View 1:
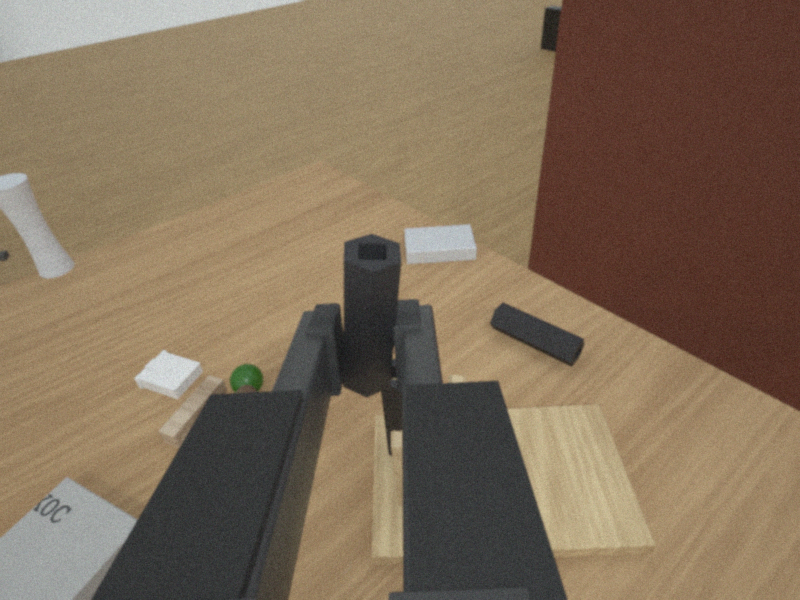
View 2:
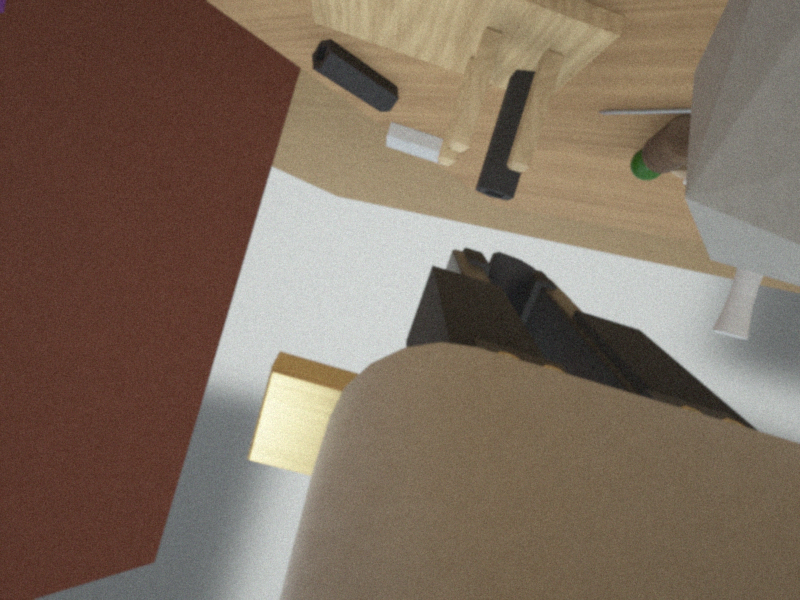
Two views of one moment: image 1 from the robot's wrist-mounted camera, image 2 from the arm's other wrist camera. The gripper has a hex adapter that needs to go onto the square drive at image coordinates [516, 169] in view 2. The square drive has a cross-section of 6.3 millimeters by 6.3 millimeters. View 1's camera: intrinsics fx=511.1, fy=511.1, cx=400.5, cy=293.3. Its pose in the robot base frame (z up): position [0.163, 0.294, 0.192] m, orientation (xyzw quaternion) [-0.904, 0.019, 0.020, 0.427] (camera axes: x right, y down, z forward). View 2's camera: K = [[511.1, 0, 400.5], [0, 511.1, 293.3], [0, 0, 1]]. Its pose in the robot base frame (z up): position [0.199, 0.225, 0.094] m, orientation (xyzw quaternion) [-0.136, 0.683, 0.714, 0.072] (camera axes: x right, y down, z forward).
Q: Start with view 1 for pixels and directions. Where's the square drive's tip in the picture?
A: [400, 436]
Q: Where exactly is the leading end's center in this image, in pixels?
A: [366, 377]
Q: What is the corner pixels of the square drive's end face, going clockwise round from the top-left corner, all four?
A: [392, 430], [408, 429], [408, 442], [392, 443]
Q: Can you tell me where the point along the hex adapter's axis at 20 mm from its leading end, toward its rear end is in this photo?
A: [368, 328]
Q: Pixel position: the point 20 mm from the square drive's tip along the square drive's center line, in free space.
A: [396, 397]
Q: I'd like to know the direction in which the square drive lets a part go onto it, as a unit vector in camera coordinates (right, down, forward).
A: [0.05, 0.77, 0.63]
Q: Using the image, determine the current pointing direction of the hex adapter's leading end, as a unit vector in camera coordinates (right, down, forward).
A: [-0.07, 0.77, 0.64]
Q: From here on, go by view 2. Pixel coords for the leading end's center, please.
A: [513, 259]
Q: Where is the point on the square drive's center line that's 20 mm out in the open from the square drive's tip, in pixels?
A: [499, 227]
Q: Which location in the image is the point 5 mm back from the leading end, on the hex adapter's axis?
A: [507, 273]
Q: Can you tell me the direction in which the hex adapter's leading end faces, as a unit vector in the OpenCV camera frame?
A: [0.41, -0.91, -0.01]
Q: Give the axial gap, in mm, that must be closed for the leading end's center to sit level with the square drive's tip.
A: 29 mm
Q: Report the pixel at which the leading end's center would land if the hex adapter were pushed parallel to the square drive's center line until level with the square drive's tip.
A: [539, 178]
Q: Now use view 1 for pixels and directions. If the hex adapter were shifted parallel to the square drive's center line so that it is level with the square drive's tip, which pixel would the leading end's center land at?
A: [375, 435]
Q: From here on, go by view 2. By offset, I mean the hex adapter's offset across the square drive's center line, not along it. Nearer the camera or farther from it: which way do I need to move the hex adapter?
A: Nearer the camera.
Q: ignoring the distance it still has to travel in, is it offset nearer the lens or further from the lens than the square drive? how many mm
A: further from the lens, 3 mm
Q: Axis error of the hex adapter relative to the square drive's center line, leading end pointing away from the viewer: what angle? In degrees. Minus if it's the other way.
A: +2
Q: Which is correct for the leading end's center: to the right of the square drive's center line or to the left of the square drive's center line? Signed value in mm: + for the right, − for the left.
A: +8
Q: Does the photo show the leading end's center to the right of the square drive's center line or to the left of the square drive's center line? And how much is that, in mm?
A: 8 mm right
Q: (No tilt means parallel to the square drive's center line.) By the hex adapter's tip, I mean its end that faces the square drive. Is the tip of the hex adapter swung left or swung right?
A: It's swung right.
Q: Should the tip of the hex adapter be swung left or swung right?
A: It should be swung left.
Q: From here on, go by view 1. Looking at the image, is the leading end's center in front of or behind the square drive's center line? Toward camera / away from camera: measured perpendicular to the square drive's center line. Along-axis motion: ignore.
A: behind
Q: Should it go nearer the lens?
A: Yes
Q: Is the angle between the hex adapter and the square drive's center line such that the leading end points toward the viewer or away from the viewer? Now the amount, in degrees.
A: 1 degree away
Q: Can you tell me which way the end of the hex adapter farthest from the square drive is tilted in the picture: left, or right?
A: Right
